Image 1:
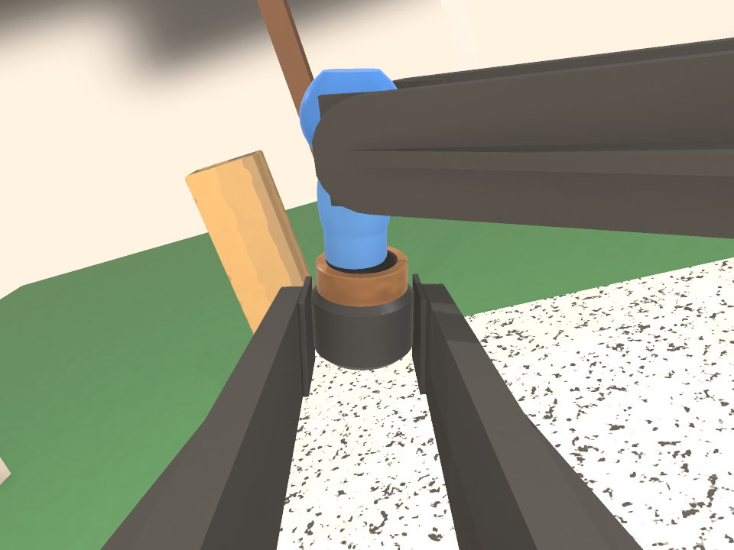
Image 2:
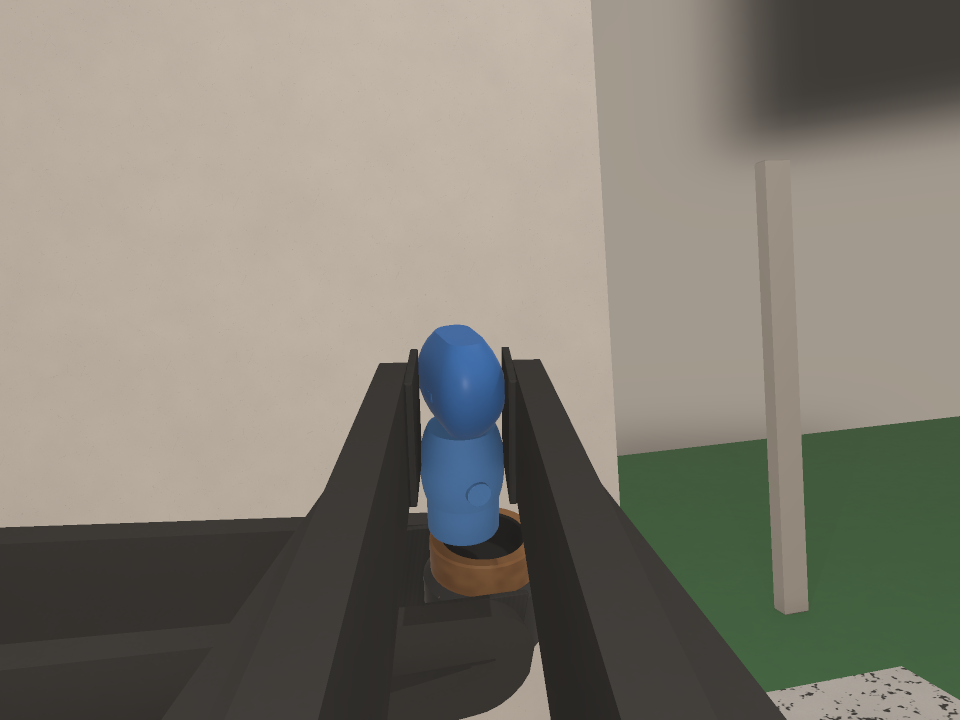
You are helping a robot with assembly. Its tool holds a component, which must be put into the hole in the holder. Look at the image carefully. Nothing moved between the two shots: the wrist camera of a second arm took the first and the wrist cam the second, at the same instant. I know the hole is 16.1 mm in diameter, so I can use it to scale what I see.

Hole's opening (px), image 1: (361, 259)
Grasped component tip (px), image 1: (356, 257)
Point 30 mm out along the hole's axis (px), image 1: (359, 130)
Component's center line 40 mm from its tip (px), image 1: (351, 73)
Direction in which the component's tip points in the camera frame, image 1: [0.01, 0.91, 0.41]
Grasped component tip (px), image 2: (463, 526)
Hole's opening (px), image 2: (483, 534)
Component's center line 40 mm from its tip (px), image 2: (458, 337)
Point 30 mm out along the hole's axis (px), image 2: (481, 398)
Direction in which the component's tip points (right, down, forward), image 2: [0.01, 0.93, 0.36]
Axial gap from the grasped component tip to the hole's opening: 2.1 mm
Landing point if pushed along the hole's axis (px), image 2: (463, 535)
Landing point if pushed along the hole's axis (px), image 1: (356, 265)

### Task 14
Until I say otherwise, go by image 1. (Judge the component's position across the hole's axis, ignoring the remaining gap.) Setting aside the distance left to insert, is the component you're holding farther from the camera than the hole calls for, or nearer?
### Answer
Nearer

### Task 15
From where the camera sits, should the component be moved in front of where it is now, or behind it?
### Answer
behind

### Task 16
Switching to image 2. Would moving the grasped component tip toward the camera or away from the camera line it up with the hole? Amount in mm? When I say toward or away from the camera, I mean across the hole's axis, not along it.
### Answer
Away, 0.1 mm
